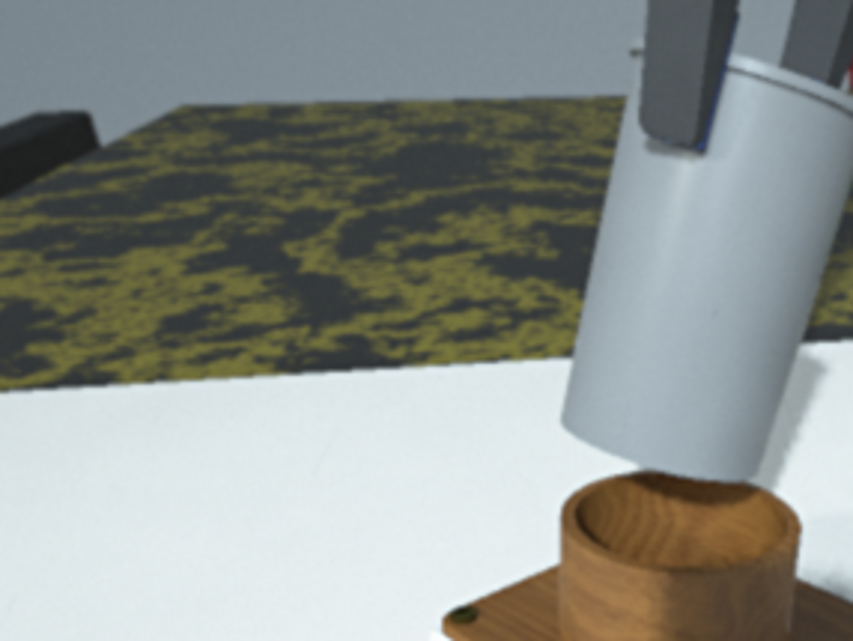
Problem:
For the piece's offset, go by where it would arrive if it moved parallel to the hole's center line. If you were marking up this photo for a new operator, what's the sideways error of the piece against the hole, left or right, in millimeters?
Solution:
Left, 5.6 mm
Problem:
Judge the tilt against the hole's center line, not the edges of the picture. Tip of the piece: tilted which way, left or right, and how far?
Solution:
11° to the left
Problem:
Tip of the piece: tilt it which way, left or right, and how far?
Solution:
11° to the right
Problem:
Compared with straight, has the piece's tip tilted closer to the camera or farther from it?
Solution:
Closer to the camera.
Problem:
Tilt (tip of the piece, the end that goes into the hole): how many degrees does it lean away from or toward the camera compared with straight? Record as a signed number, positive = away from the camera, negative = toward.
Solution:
-7°
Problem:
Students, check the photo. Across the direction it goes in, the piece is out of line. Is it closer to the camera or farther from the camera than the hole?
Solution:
Farther
